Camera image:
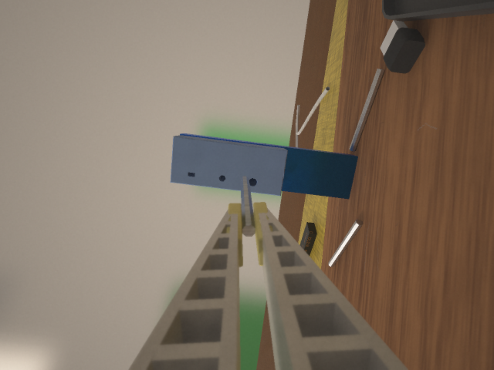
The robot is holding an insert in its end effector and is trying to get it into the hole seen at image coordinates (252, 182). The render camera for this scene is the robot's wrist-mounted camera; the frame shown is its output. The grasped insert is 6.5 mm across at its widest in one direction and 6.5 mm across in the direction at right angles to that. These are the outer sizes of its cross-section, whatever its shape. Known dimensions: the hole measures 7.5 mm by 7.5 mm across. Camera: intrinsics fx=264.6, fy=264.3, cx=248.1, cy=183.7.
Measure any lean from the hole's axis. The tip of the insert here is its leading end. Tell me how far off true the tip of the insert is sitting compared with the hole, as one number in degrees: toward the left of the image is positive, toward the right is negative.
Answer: 2°
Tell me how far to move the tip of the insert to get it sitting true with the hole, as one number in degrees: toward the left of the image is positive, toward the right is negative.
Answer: -2°
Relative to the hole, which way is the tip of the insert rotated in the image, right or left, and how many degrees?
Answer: Left, 2 degrees
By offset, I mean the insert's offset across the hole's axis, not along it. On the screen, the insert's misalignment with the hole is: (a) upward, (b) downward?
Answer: (a) upward
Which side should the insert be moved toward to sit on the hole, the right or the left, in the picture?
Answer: right
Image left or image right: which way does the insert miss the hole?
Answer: Image left
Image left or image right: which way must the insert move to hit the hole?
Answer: Image right
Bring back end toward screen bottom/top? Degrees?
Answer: Toward screen top, 7°
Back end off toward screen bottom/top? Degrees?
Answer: Toward screen bottom, 7°
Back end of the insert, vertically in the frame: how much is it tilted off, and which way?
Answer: 7°, down
